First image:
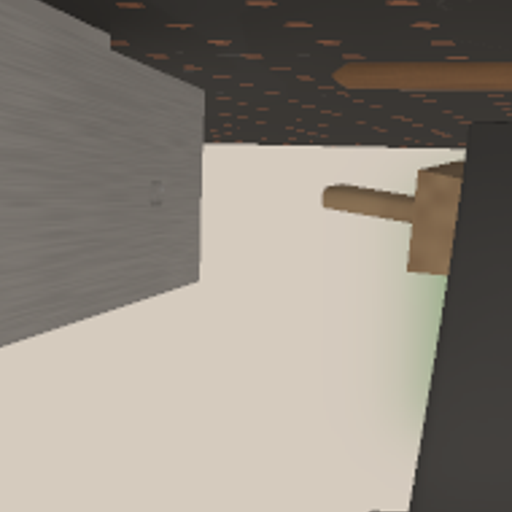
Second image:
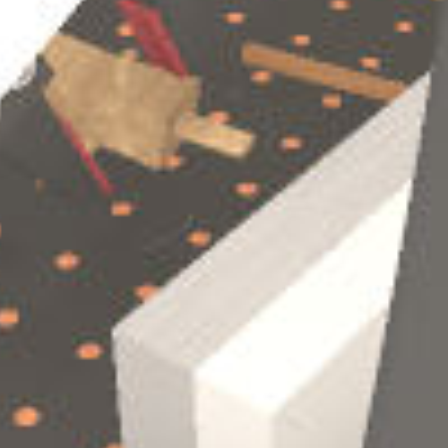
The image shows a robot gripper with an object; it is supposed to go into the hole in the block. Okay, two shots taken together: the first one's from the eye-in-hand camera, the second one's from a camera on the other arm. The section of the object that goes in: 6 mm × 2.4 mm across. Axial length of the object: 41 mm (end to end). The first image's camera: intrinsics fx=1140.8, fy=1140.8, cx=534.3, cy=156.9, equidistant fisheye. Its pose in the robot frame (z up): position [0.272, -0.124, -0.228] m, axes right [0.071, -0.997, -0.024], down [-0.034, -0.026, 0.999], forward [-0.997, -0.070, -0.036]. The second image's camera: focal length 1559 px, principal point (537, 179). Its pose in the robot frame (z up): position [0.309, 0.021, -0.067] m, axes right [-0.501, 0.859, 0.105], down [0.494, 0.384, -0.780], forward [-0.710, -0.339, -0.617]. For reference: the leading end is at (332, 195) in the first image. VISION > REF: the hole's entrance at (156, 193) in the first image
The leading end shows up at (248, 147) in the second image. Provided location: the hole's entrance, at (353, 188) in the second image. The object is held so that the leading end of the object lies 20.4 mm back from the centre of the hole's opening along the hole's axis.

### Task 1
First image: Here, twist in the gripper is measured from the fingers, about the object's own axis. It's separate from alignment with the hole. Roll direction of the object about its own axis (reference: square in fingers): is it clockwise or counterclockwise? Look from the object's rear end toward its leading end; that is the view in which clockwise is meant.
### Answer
counterclockwise

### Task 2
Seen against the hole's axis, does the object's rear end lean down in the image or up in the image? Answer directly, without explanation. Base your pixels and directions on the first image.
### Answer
down

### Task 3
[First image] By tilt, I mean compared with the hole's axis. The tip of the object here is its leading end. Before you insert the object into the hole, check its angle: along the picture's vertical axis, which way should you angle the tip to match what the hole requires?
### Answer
Down

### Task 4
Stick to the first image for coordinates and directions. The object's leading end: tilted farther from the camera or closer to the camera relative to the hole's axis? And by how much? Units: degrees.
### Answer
farther, 17 degrees

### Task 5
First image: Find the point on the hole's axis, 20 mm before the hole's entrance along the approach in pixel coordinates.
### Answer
(329, 199)

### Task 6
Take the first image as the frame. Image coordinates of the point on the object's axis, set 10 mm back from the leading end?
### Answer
(416, 210)

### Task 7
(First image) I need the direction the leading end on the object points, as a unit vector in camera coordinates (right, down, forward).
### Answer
[-0.96, -0.15, 0.23]

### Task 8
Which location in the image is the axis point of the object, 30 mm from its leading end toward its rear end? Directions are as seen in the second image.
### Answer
(79, 89)

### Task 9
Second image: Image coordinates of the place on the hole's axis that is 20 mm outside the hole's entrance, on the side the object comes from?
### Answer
(255, 142)

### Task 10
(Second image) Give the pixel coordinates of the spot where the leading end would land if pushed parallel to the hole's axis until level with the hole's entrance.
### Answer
(348, 194)

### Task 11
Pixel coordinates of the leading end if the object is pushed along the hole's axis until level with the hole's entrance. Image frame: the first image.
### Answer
(153, 190)

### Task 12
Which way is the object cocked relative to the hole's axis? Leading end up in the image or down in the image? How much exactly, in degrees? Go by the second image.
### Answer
up, 6 degrees

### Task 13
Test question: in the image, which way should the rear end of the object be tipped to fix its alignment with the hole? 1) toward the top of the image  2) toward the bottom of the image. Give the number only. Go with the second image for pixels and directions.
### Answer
1
